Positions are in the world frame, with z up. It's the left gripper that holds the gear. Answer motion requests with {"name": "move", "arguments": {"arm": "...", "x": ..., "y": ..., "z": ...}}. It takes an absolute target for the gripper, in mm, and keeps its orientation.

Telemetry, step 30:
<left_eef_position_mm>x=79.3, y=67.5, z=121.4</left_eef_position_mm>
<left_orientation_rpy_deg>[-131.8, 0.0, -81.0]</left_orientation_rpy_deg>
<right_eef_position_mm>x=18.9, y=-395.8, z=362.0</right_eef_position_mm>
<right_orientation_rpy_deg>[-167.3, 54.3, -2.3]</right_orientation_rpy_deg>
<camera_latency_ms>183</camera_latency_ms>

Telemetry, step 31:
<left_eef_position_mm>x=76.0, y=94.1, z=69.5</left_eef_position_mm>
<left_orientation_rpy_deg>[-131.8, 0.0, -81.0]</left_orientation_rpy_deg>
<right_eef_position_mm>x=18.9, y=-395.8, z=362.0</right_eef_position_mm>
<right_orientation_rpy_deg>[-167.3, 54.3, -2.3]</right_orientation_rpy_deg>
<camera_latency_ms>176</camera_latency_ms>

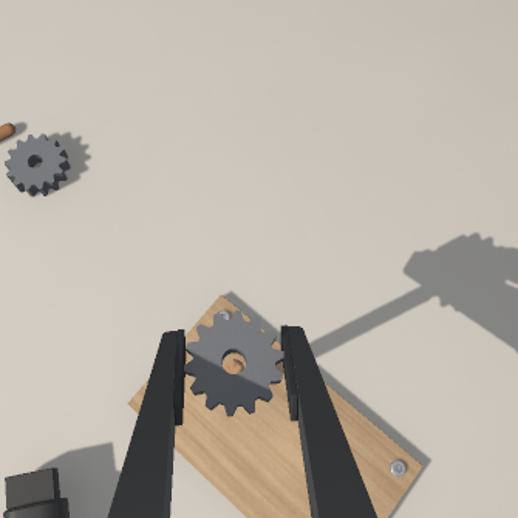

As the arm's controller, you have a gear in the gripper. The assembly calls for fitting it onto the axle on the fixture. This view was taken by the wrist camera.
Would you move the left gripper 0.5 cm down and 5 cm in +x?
{"name": "move", "arguments": {"arm": "left", "x": 126.0, "y": 94.1, "z": 64.5}}

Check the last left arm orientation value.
[-131.8, 0.0, -81.0]

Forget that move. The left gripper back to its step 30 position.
{"name": "move", "arguments": {"arm": "left", "x": 79.3, "y": 67.5, "z": 121.4}}
